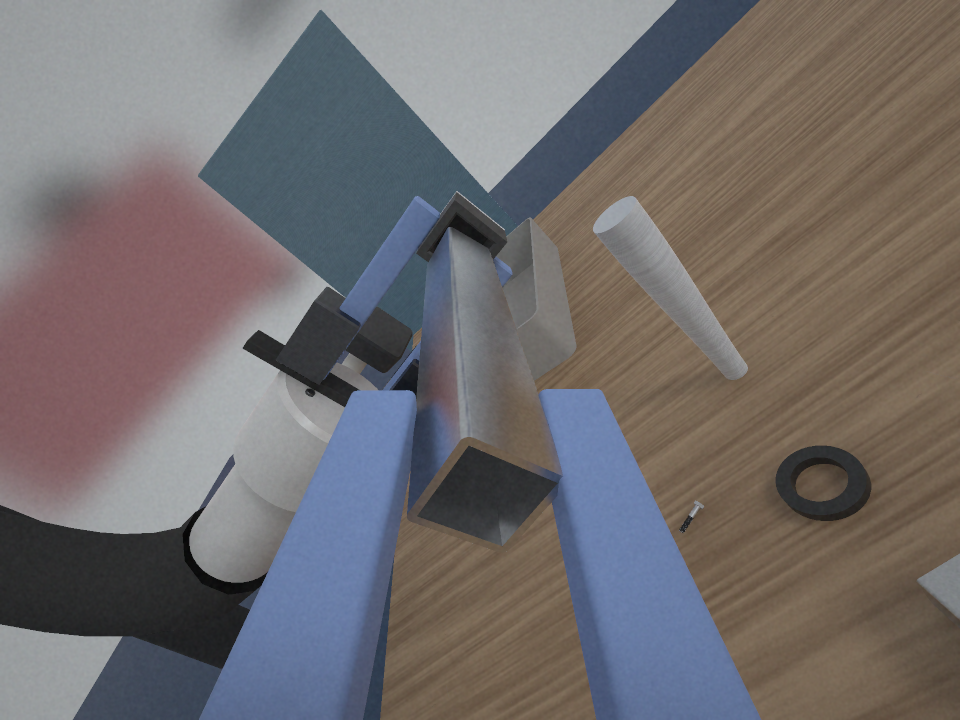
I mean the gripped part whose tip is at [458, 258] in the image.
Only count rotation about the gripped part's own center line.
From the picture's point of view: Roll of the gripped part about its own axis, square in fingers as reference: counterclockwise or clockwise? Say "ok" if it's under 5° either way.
Clockwise

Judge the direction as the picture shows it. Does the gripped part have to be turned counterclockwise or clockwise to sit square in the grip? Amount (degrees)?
31° counterclockwise

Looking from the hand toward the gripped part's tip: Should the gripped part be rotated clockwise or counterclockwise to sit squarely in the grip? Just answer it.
Counterclockwise

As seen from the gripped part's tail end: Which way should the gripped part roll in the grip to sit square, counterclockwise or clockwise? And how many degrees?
31° counterclockwise
